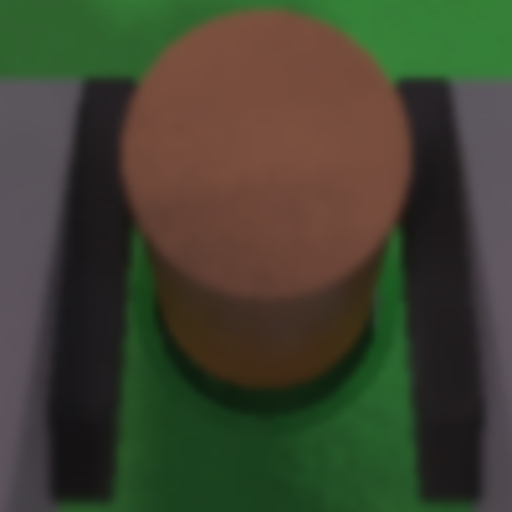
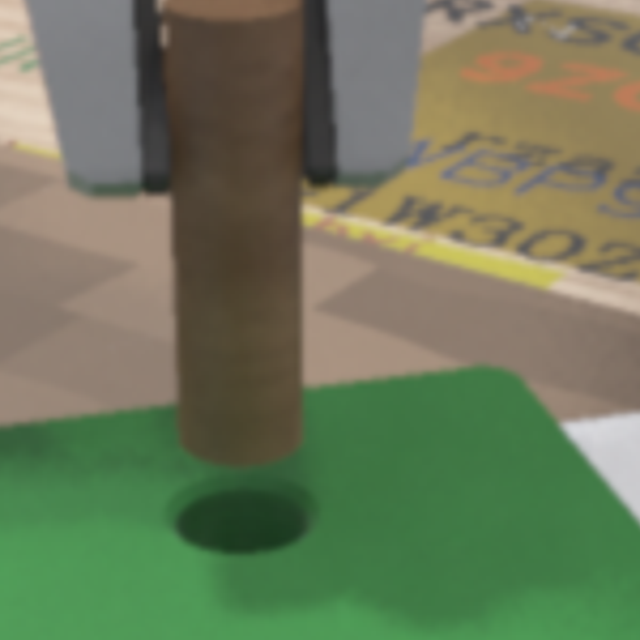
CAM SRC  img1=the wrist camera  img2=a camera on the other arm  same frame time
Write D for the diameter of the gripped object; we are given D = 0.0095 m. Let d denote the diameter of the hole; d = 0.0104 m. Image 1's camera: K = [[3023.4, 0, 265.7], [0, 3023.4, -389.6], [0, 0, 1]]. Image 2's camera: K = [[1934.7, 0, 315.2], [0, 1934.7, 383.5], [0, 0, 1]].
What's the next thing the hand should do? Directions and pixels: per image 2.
It's lined up and straight, so guide it straight in.
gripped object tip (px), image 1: [266, 275]
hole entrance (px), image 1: [266, 297]
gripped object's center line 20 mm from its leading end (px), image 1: [266, 210]
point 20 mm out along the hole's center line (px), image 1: [266, 238]
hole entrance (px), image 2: [242, 512]
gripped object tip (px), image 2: [241, 436]
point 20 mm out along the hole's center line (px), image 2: [237, 275]
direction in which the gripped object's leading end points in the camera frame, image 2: [0.00, 0.89, 0.45]
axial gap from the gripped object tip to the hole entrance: 6.8 mm
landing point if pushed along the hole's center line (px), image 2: [242, 513]
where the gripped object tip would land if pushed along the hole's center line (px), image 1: [266, 293]
